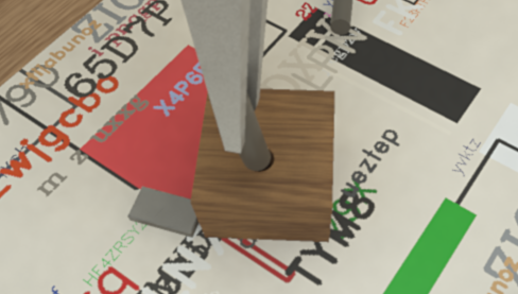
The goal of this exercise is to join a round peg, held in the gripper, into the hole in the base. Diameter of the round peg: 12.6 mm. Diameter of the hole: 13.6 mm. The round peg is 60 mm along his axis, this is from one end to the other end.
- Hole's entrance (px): [259, 158]
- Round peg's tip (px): [256, 157]
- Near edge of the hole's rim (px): [261, 171]
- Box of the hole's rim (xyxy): [245, 146, 274, 171]
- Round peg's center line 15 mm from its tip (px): [250, 145]
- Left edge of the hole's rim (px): [245, 160]
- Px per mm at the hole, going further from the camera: 1.8
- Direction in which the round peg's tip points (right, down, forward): [0.07, 0.21, 0.97]
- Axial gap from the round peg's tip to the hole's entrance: 10 mm
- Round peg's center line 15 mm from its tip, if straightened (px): [253, 138]
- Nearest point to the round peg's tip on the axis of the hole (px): [258, 147]
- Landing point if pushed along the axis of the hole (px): [258, 168]

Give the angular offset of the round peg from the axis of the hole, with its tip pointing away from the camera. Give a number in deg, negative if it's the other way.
12

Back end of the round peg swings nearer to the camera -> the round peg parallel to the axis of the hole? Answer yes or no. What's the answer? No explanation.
No

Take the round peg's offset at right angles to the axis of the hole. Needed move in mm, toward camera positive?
-5 mm

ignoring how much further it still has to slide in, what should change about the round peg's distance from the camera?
make it farther
